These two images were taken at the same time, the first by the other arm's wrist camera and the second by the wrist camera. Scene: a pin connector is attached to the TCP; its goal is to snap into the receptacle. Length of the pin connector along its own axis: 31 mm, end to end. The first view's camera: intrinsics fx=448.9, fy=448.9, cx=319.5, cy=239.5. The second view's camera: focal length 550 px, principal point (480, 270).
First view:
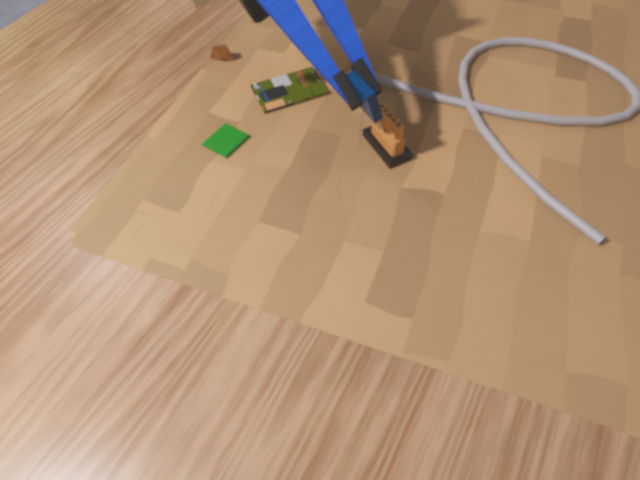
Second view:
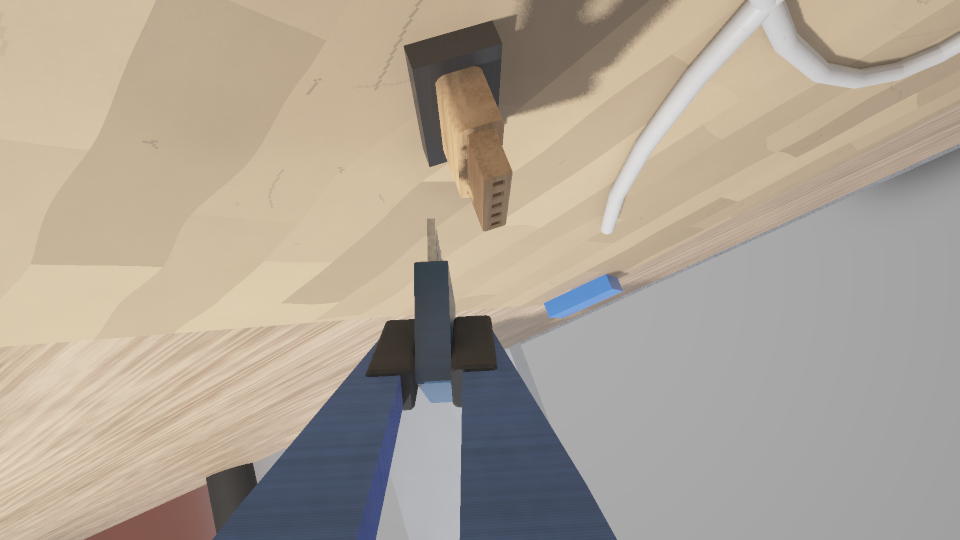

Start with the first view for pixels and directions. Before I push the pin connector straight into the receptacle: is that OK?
No. Swing the pin connector's rear end 15° right and 7° farther from the camera, pivoting on its leading end. Move the pin connector 11.5 mm right and 8.9 mm farther from the camera. Then slide it straight in.
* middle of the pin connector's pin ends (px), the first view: (371, 119)
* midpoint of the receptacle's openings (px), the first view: (390, 114)
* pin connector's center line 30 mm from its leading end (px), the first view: (360, 84)
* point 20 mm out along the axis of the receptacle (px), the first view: (392, 89)
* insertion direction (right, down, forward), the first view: [0.05, 0.56, 0.83]
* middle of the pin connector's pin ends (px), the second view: (435, 241)
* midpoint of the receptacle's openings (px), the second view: (496, 206)
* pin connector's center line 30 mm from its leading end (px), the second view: (439, 387)
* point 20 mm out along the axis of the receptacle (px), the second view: (530, 292)
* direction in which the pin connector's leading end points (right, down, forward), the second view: [-0.05, -0.94, 0.35]
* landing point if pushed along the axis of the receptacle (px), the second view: (431, 228)
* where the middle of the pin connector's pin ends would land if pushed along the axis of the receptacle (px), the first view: (371, 123)

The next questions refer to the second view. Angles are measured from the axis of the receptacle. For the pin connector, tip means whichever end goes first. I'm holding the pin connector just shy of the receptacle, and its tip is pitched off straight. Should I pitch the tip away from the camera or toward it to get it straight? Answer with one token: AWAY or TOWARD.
TOWARD

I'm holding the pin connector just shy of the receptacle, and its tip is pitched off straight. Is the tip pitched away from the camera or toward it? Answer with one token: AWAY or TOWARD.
AWAY
